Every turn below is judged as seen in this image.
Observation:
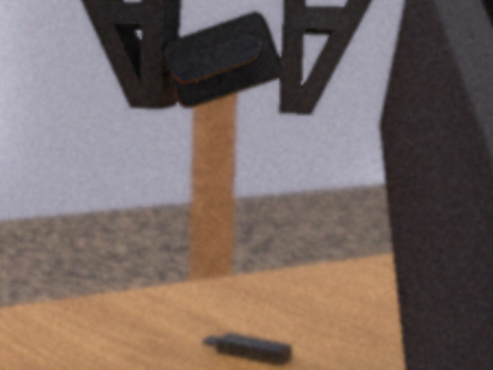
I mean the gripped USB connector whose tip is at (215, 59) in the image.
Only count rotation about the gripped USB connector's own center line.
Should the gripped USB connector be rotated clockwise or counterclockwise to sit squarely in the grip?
Clockwise
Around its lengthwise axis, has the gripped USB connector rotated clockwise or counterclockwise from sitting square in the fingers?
Counterclockwise
